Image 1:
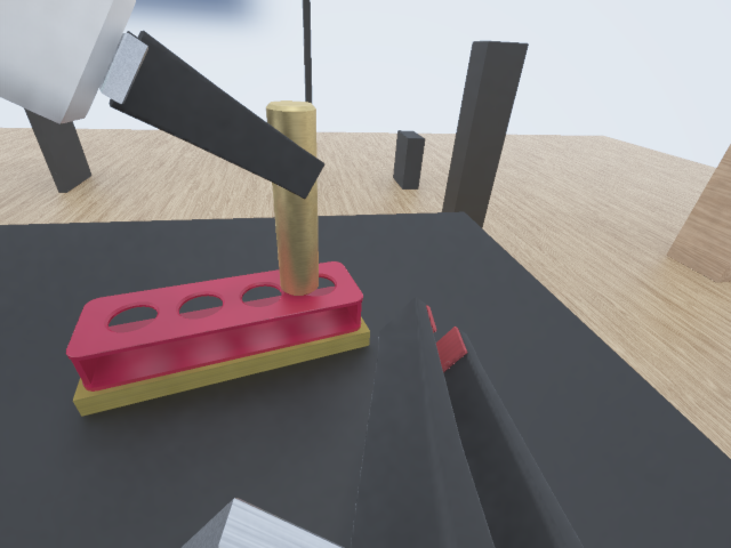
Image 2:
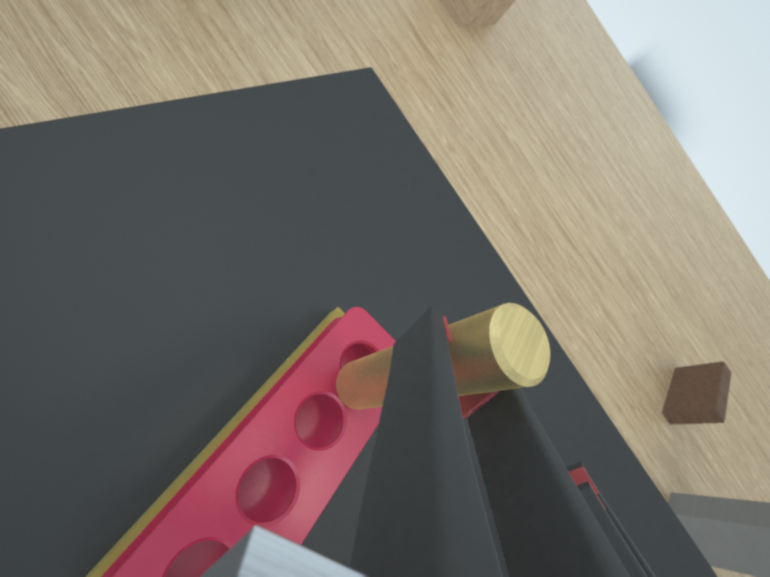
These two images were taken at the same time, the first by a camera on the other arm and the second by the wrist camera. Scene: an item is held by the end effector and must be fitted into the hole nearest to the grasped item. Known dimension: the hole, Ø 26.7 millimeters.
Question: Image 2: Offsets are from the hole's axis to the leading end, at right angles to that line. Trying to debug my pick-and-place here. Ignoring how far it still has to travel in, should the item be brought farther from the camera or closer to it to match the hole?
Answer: Farther
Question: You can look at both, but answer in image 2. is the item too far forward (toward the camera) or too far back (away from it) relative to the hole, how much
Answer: too far forward, 8.9 mm
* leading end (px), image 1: (300, 286)
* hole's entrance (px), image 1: (316, 284)
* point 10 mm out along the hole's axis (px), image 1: (316, 272)
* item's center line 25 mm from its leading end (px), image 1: (298, 255)
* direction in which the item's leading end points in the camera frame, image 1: [-0.05, 0.85, 0.53]
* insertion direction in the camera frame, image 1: [-0.05, 0.85, 0.53]
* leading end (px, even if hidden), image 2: (356, 385)
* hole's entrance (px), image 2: (363, 365)
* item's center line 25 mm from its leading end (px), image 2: (378, 379)
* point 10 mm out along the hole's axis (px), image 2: (371, 362)
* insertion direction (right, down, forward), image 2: [-0.51, 0.32, 0.80]
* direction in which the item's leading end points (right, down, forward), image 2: [-0.51, 0.32, 0.80]
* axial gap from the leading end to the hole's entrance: 2.7 mm
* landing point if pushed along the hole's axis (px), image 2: (354, 385)
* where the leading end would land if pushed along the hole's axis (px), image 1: (300, 289)
